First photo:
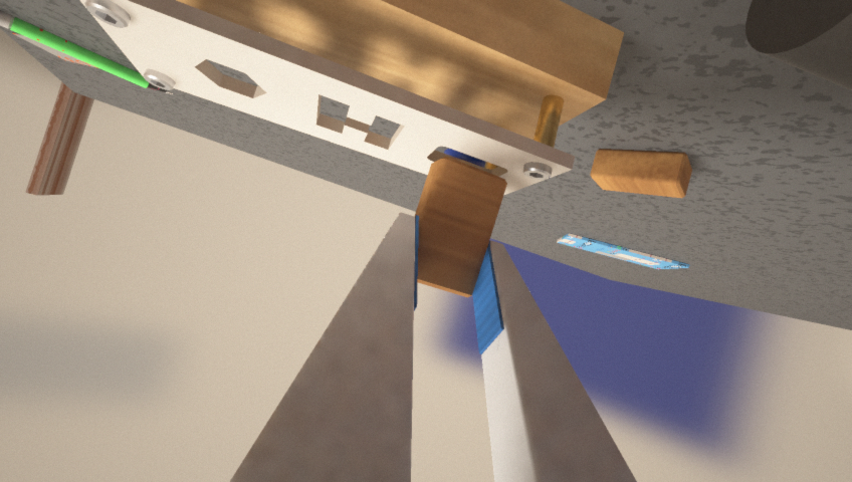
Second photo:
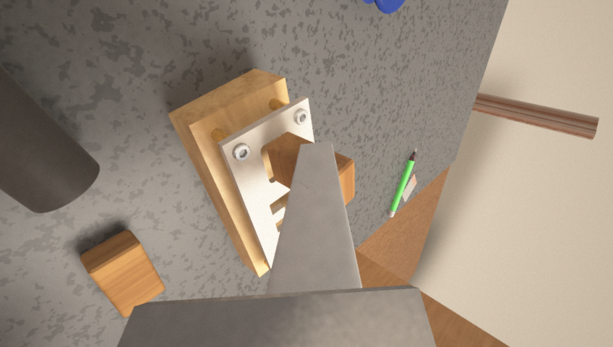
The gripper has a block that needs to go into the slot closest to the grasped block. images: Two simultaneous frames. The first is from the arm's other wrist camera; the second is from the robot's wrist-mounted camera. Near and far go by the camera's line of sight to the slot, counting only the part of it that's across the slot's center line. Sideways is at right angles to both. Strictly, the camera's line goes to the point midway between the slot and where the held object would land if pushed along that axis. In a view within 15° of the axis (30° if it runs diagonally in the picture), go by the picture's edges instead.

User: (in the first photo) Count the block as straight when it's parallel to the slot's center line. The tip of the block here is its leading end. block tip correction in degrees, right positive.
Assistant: -4
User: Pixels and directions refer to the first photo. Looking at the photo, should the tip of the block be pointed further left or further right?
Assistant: It should be pointed further left.
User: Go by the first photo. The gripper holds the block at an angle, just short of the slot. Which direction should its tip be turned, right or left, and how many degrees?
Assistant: Left, 4 degrees
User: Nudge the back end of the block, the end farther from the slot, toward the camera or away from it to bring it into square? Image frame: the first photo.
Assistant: Toward the camera
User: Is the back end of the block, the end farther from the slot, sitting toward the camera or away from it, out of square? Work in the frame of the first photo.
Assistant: Away from it
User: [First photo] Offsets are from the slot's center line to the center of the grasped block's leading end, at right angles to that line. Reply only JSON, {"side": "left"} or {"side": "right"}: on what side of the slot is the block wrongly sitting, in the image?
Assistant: {"side": "right"}
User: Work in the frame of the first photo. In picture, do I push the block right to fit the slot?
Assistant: No
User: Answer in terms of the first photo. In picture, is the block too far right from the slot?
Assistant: Yes
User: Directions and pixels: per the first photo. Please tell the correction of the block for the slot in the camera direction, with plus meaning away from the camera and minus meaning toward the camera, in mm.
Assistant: -1.3 mm
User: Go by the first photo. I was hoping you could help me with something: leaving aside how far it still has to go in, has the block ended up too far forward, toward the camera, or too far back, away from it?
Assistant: back
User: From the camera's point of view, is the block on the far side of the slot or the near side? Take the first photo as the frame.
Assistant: The far side
